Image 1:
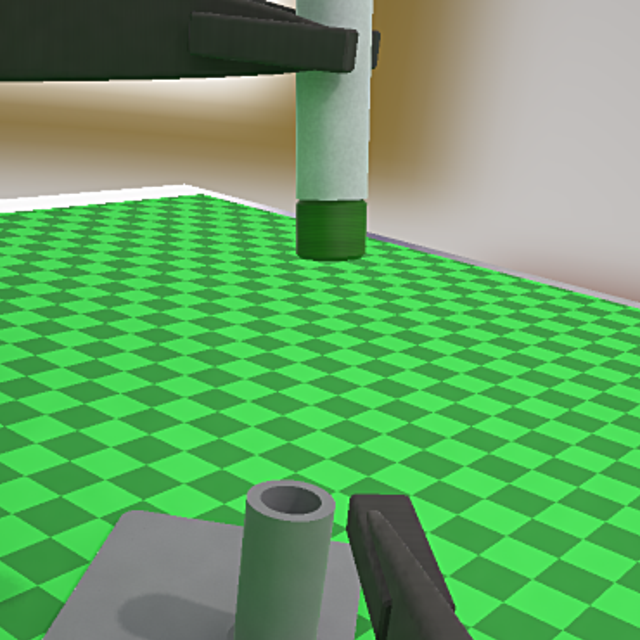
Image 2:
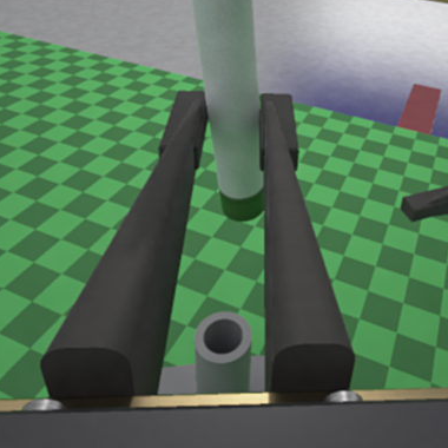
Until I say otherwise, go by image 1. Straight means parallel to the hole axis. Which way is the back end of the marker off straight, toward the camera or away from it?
Away from the camera, by 6°.
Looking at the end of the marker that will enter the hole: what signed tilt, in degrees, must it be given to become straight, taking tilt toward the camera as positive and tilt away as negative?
-6°
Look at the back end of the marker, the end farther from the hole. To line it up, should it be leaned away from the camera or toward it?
Toward it
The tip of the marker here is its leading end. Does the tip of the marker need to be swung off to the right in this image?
No.
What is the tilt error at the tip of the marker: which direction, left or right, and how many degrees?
Right, 6°
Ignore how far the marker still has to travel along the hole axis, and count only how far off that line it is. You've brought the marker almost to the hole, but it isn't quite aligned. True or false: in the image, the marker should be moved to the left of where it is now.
True
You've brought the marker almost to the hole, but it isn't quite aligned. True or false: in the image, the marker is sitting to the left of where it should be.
False
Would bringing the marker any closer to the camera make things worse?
Yes
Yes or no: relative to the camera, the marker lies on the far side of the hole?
No
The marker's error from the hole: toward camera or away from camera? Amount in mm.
Toward camera, 8 mm.
